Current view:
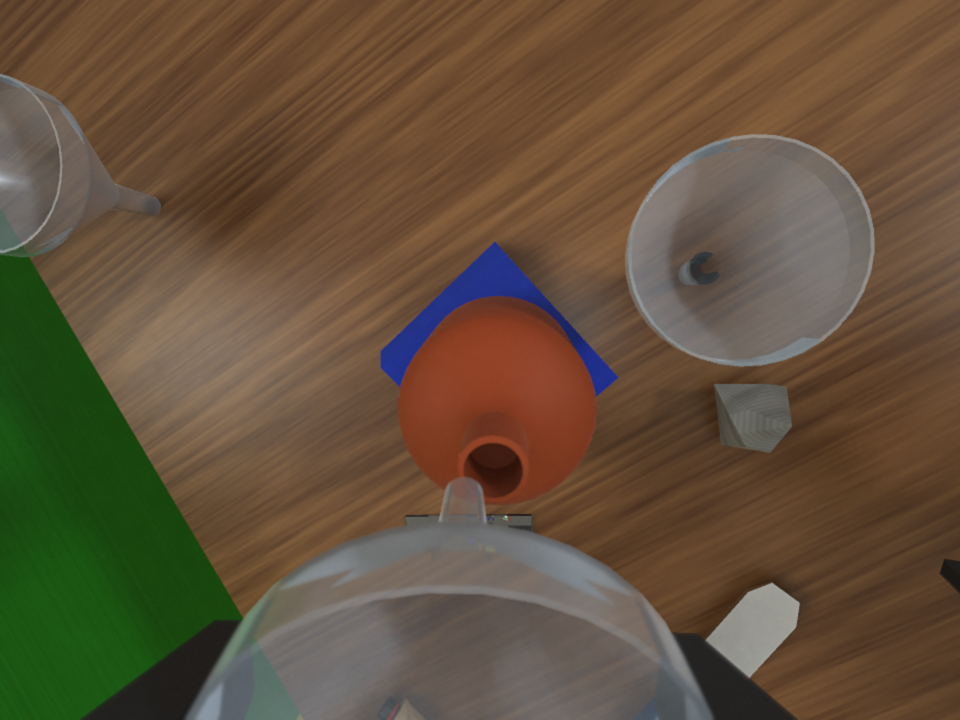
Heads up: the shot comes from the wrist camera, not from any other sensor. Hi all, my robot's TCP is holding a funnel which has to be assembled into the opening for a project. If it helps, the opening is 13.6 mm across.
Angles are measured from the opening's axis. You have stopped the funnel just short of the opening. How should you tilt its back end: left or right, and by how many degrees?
Left, 3°
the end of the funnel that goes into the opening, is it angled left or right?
left
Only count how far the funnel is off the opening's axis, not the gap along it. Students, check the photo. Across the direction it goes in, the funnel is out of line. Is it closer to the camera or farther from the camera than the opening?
Farther
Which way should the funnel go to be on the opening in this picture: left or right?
right
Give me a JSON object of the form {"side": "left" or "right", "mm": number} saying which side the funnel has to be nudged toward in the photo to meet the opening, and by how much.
{"side": "right", "mm": 6}
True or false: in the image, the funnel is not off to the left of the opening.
False
